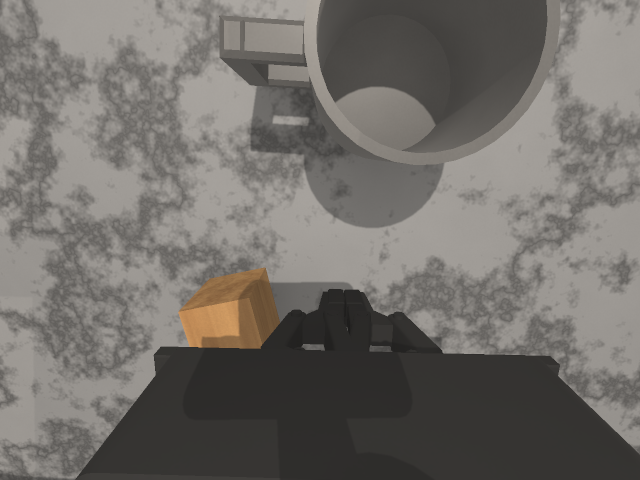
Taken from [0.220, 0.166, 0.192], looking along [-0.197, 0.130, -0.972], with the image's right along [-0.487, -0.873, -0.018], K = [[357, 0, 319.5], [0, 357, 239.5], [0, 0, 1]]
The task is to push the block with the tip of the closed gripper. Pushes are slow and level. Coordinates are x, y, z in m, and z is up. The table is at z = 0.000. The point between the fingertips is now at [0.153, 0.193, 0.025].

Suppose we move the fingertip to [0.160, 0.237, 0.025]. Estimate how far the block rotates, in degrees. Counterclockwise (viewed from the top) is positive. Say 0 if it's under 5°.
-15

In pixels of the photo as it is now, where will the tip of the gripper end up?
[260, 328]

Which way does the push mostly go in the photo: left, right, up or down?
left

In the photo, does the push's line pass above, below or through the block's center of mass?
Below it

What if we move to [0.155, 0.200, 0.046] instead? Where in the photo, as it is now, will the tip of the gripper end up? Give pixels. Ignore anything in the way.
[328, 323]

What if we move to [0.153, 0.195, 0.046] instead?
[341, 322]
